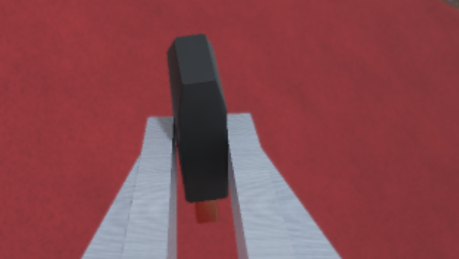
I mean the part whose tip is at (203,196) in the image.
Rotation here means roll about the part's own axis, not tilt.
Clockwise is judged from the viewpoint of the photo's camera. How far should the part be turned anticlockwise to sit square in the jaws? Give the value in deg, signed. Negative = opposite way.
-6
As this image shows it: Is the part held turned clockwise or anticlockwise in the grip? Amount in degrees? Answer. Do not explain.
anticlockwise, 6 degrees
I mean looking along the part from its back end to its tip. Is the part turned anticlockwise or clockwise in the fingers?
anticlockwise
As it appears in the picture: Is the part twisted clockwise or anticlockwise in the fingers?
anticlockwise
